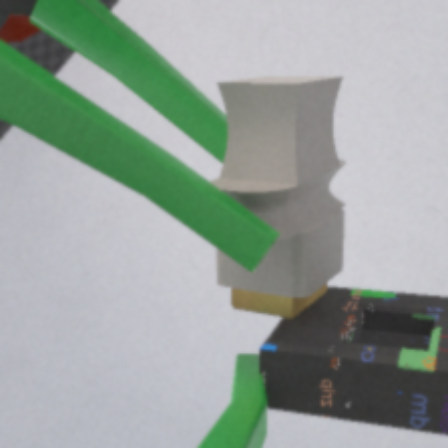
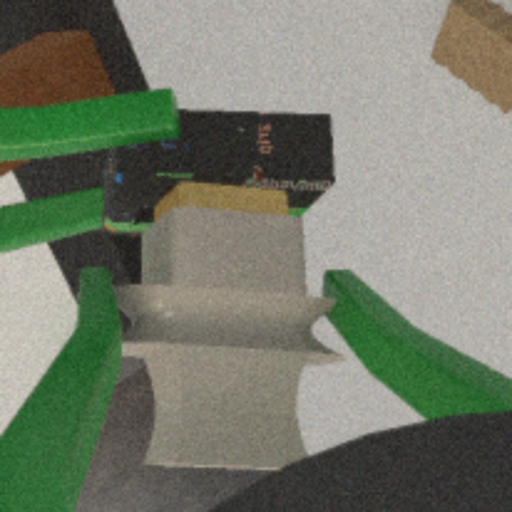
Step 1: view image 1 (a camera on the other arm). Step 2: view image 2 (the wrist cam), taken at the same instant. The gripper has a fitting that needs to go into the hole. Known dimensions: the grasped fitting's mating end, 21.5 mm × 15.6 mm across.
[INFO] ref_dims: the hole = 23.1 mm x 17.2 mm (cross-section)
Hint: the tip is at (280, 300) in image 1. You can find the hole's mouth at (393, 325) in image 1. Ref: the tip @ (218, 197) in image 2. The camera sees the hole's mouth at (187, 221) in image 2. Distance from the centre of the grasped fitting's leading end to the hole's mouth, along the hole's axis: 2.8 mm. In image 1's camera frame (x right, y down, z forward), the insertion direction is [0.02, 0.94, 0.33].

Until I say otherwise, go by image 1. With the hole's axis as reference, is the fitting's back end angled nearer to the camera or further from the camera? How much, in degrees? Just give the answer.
0°
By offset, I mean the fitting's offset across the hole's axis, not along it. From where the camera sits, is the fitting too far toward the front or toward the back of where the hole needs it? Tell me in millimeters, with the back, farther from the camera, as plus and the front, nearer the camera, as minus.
+6.6 mm
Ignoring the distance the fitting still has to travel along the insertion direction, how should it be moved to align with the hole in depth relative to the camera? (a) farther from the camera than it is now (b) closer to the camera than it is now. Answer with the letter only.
b
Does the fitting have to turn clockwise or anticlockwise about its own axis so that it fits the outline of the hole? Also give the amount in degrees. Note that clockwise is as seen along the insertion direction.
10° anticlockwise
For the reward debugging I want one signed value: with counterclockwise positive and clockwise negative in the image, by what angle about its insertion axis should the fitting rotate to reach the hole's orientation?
10°
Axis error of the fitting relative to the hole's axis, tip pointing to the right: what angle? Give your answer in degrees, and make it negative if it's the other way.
0
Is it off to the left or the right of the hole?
left
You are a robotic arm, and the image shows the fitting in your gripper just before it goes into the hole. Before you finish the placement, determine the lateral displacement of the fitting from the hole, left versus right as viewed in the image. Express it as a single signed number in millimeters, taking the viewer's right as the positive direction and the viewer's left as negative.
-26.4 mm
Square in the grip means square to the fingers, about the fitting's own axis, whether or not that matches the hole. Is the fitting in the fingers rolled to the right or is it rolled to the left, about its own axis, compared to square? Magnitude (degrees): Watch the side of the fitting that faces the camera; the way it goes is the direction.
10° left
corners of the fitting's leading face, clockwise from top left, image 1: (233, 308), (271, 284), (325, 292), (291, 319)
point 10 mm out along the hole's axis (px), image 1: (396, 284)
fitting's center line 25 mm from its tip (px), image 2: (221, 322)
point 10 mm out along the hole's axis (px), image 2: (187, 263)
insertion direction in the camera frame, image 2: [0.04, -0.96, 0.29]
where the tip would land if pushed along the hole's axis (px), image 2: (218, 183)
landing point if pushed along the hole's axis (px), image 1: (280, 311)
